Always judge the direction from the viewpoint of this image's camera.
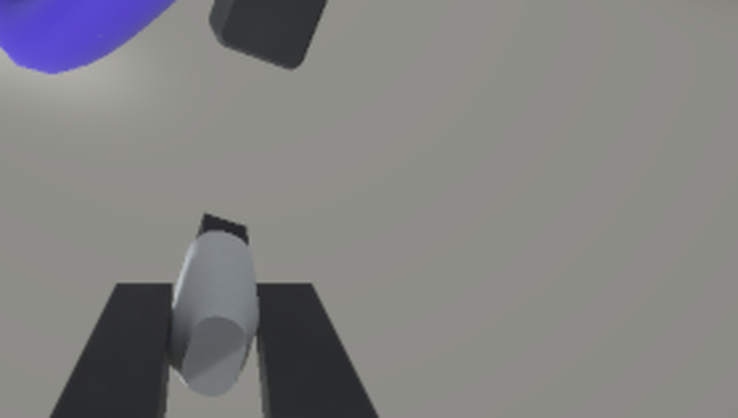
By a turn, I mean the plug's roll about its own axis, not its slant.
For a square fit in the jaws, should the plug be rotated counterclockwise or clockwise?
counterclockwise

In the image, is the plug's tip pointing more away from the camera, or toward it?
away

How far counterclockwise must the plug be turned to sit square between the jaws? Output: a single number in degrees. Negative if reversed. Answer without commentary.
18.0
